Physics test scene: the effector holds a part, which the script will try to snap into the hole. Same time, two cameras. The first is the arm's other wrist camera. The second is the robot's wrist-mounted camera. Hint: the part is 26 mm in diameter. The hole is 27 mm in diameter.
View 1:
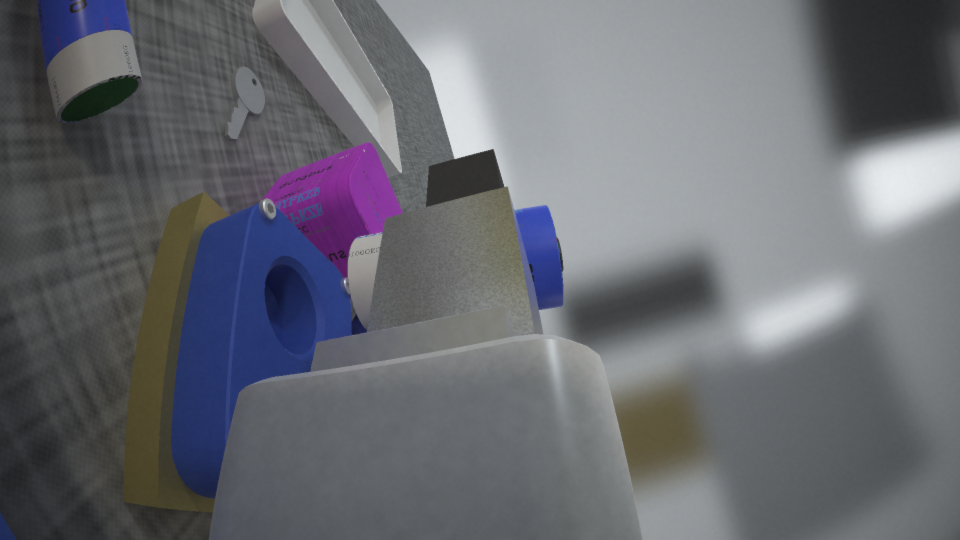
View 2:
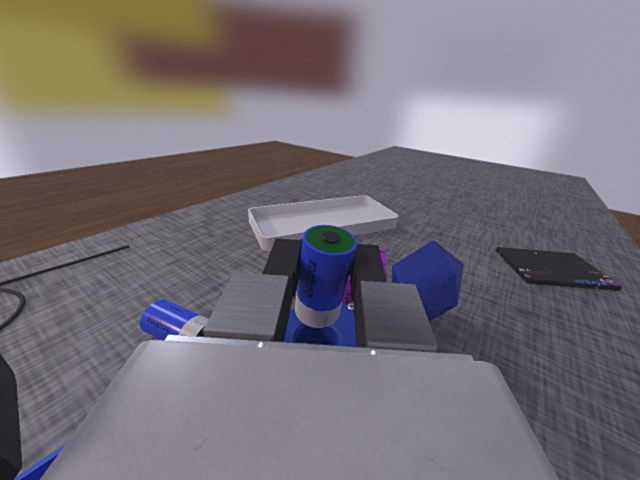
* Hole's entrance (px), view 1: [297, 307]
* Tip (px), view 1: [366, 284]
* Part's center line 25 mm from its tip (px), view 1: [457, 270]
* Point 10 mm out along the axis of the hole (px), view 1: [326, 299]
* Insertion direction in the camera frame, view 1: [-0.96, 0.26, 0.11]
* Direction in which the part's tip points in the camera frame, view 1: [-0.98, 0.15, 0.09]
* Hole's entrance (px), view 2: [317, 337]
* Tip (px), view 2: [317, 309]
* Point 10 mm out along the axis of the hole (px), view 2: [318, 326]
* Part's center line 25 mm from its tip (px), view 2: [323, 277]
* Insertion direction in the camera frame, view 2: [-0.06, 0.87, 0.49]
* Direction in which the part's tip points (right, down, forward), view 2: [-0.15, 0.83, 0.54]
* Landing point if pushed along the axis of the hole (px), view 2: [315, 337]
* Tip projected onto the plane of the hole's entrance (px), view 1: [295, 304]
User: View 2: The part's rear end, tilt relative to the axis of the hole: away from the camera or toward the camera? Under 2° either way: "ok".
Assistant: Toward
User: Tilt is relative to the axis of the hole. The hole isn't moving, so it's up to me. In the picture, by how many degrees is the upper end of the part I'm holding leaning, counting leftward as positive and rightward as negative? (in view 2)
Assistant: -5°
